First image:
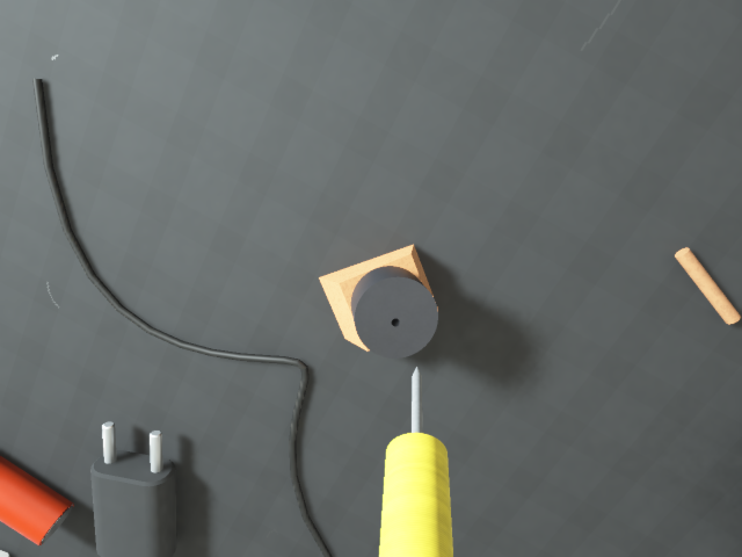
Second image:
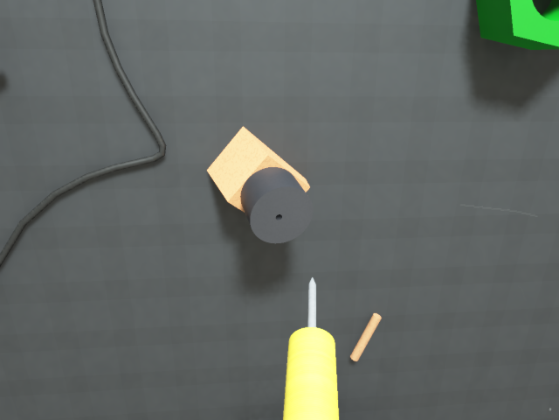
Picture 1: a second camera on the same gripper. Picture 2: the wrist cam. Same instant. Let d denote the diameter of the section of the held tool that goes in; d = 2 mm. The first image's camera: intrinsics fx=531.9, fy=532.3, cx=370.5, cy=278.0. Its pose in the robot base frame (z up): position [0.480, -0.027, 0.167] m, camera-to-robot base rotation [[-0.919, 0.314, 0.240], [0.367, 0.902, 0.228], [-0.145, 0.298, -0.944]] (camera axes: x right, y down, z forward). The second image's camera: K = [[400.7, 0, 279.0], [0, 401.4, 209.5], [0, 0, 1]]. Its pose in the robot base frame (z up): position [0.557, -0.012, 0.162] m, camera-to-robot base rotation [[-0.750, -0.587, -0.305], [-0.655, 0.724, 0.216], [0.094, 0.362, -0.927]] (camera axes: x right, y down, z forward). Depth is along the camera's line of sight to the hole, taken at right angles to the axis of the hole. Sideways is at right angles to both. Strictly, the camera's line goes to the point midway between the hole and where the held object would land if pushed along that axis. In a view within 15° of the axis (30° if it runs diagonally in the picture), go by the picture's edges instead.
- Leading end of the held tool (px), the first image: (417, 367)
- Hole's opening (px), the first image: (395, 322)
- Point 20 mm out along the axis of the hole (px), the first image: (407, 346)
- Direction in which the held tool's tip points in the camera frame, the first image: [0.08, -0.51, 0.86]
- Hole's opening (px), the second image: (278, 217)
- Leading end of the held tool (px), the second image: (312, 277)
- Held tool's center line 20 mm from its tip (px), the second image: (311, 331)
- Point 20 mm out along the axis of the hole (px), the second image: (296, 250)
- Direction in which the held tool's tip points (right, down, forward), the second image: [0.08, -0.51, 0.86]
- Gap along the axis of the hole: 0.0337 m
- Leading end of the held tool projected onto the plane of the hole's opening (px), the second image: (279, 217)
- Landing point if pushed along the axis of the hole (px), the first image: (395, 322)
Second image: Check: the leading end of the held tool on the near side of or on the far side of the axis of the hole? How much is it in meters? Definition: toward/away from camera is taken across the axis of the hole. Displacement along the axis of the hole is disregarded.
Near side, 0.0001 m
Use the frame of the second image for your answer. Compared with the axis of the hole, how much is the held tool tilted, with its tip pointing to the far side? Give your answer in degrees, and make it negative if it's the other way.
+10
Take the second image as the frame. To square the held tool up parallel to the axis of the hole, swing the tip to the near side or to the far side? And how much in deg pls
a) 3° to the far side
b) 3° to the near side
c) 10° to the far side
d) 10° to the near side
d
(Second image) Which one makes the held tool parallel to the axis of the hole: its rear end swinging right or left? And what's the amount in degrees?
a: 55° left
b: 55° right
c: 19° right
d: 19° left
c
